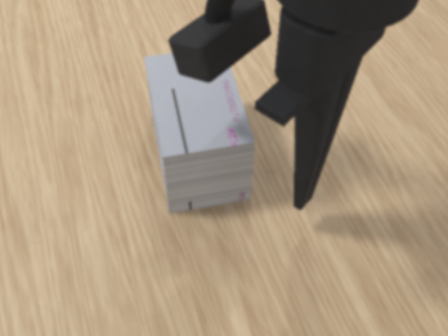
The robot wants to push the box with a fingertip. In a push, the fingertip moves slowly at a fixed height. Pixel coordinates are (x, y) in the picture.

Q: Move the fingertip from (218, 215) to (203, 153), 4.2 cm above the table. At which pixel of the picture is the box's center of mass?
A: (197, 127)

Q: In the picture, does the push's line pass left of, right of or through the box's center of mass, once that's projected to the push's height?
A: Through it

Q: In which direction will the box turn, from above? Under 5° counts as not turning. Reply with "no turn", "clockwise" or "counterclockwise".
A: no turn
